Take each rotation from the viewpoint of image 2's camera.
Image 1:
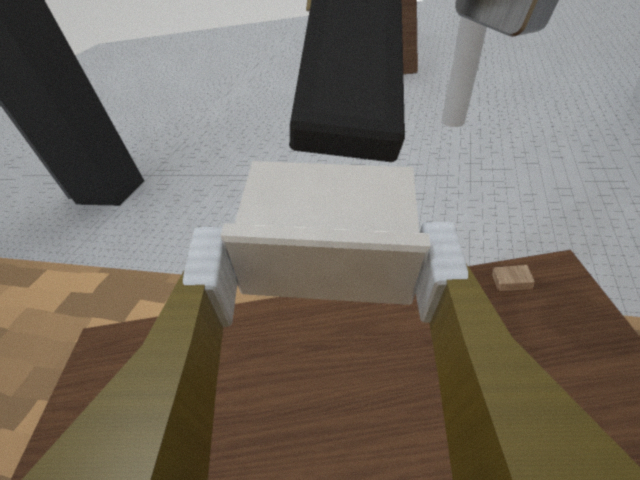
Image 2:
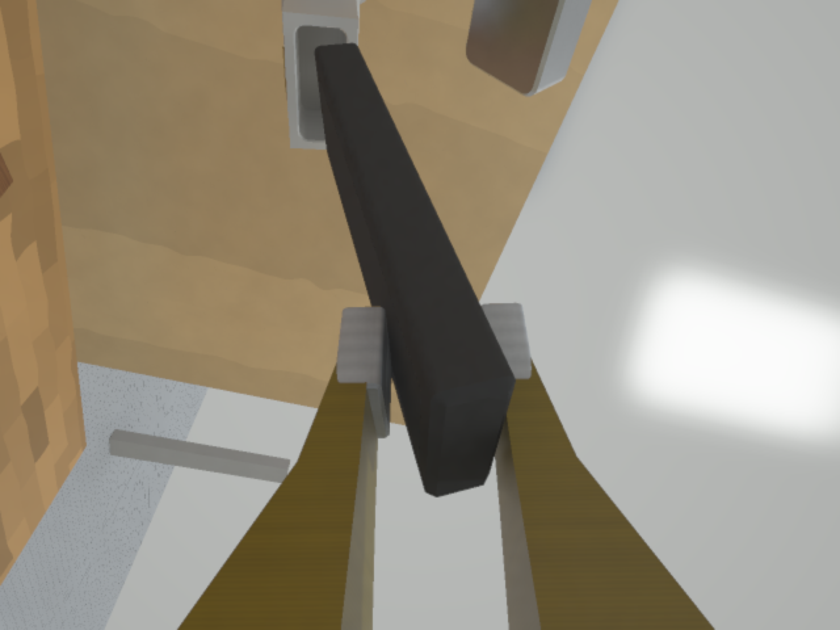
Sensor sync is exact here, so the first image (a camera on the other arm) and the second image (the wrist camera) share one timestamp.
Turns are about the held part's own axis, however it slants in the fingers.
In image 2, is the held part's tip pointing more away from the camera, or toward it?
away
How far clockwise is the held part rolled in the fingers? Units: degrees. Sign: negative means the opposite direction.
3.3
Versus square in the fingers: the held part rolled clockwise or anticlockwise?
clockwise
